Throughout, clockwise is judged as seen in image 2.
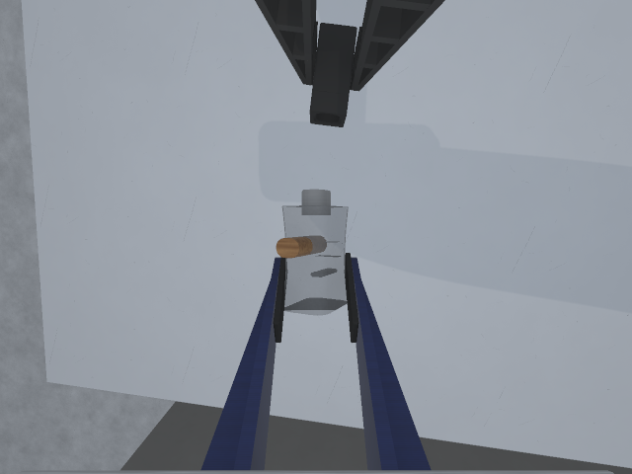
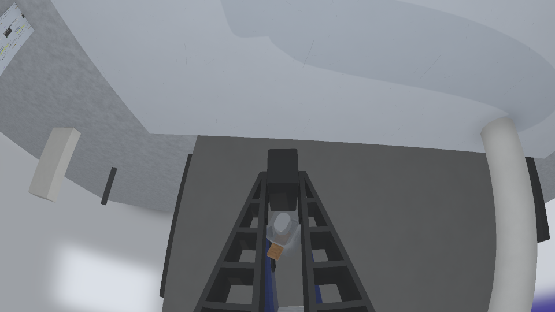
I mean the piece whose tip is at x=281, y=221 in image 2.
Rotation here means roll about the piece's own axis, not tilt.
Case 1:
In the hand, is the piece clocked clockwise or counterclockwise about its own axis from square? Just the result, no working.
Clockwise
